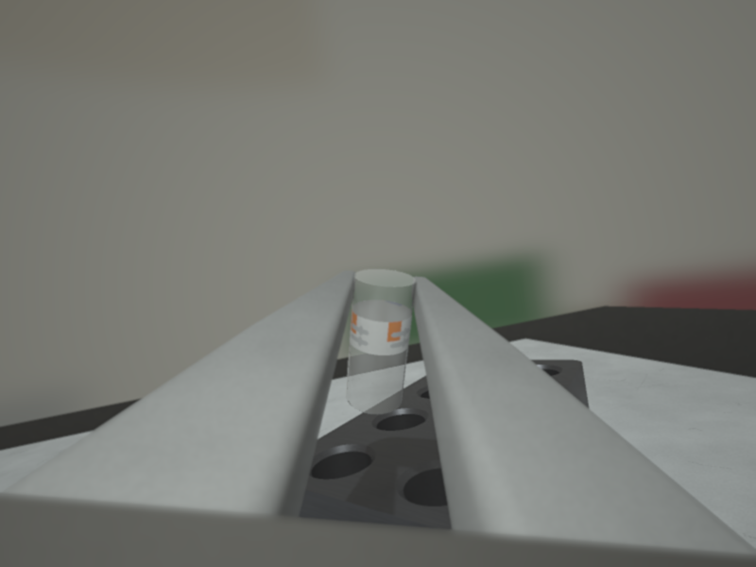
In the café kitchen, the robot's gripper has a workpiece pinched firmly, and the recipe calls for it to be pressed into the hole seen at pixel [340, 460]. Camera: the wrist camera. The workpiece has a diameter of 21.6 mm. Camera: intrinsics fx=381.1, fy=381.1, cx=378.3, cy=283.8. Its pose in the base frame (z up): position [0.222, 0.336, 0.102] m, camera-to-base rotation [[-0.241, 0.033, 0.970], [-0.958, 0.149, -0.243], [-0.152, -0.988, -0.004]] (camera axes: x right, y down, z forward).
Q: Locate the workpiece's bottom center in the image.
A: [373, 398]

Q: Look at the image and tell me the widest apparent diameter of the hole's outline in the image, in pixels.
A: 62

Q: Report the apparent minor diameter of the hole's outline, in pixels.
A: 27

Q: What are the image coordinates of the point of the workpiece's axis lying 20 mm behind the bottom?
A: [378, 352]

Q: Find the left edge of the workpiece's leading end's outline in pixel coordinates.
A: [348, 399]

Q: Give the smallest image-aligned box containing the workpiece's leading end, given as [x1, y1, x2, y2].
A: [348, 385, 398, 414]

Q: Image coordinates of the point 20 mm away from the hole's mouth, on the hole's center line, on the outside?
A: [332, 408]

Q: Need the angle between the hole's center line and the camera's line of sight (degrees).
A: 66

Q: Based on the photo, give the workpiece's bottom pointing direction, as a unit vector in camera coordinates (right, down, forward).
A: [-0.08, 0.95, 0.29]

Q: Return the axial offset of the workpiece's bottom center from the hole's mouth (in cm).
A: 2.09

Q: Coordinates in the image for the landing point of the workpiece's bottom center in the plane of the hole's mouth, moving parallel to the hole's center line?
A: [382, 452]

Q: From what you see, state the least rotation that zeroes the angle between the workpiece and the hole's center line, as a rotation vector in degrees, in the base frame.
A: [-9, 20, 0]

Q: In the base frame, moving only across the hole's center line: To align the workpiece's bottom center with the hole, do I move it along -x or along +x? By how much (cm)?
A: 0.27 cm +x

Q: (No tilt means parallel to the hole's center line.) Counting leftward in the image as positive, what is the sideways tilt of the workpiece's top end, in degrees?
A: -11°

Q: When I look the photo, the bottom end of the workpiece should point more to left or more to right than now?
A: right

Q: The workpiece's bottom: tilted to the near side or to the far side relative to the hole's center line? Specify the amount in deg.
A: 19° to the far side

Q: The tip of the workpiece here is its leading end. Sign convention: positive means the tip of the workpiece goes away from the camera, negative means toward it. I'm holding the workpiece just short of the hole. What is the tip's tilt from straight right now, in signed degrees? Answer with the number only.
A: 19

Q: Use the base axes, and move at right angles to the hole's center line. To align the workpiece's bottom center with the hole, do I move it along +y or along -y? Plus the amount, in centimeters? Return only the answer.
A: 1.58 cm +y
